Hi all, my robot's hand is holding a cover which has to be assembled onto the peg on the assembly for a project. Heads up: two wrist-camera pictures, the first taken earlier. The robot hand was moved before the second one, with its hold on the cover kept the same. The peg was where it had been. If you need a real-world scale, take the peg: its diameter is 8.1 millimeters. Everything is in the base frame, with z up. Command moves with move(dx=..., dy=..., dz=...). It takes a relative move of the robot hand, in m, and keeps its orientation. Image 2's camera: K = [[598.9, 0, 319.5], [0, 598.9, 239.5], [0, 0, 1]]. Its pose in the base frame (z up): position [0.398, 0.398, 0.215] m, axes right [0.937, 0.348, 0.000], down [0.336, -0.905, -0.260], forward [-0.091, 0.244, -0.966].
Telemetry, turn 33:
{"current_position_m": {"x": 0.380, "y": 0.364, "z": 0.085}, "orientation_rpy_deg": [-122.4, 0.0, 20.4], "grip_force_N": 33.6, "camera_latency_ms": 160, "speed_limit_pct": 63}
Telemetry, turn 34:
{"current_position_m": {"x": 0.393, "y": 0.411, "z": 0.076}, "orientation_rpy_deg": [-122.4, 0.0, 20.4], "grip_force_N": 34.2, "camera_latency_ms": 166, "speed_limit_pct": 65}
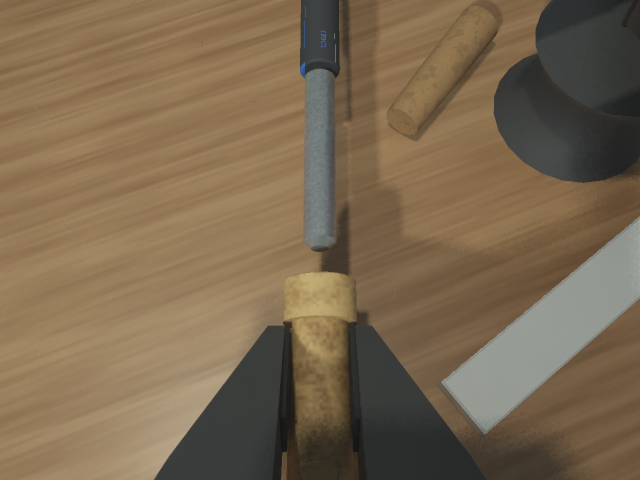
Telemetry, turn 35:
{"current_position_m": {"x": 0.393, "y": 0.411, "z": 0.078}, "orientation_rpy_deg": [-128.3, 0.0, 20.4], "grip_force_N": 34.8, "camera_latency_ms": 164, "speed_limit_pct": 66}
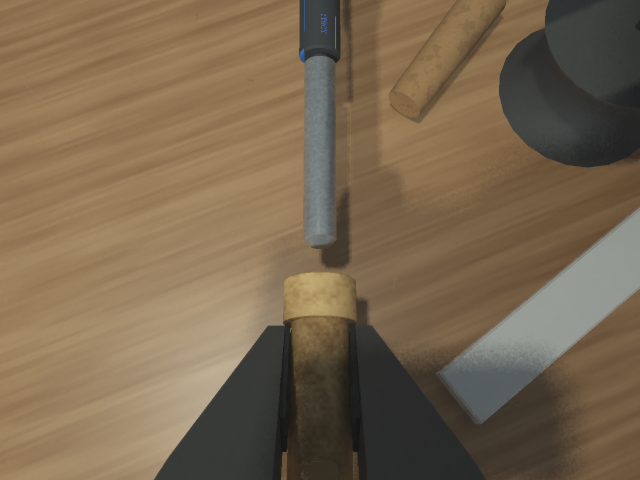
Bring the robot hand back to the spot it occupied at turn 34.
move(dx=0.000, dy=0.000, dz=-0.002)
